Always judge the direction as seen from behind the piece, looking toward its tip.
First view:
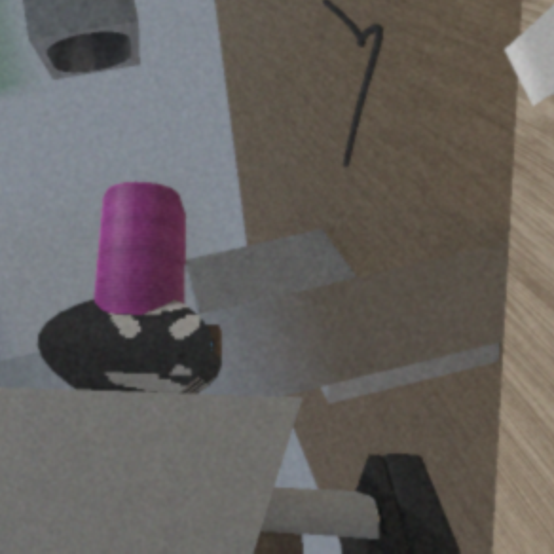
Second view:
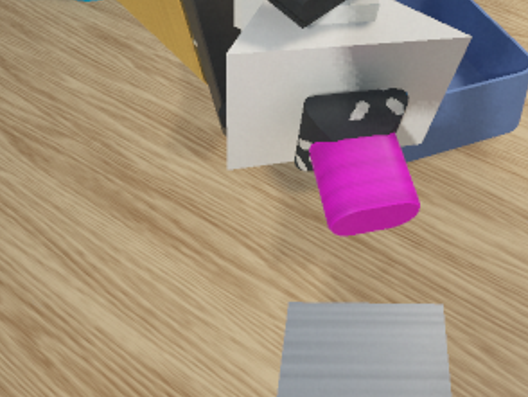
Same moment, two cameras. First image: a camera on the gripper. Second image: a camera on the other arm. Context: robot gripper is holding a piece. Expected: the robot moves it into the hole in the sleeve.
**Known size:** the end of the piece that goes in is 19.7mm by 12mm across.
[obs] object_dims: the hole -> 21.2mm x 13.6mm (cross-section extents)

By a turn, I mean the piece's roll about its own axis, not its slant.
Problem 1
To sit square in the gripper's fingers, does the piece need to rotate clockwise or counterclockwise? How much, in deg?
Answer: 8° clockwise
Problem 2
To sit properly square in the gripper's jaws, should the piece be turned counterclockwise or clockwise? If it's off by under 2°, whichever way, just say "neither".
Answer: clockwise
